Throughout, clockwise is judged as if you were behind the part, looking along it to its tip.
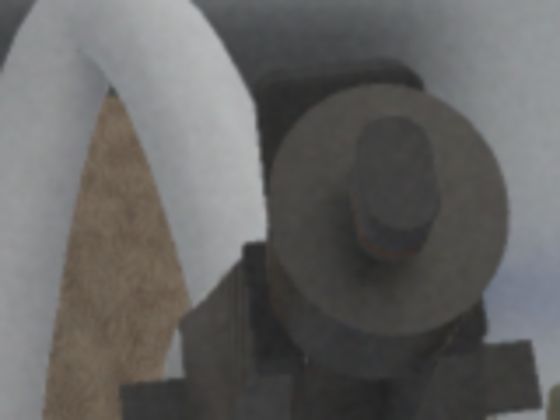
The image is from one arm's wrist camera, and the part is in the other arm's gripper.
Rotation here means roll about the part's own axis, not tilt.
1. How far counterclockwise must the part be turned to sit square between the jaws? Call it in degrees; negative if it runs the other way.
1

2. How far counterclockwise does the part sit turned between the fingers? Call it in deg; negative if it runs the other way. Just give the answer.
-1
